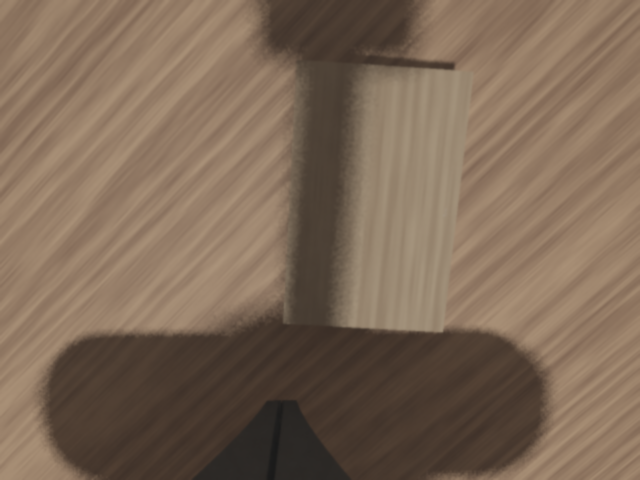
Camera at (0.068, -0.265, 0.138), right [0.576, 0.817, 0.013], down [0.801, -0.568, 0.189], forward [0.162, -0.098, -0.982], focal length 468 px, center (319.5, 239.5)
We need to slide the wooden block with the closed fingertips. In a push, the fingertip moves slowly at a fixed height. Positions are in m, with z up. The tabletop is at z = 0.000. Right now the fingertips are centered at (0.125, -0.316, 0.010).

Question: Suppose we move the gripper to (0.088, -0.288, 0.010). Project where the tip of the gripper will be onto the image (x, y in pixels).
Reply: (286, 255)

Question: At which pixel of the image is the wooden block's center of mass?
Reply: (368, 199)

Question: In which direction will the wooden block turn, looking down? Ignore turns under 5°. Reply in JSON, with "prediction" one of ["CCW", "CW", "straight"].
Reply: {"prediction": "CW"}
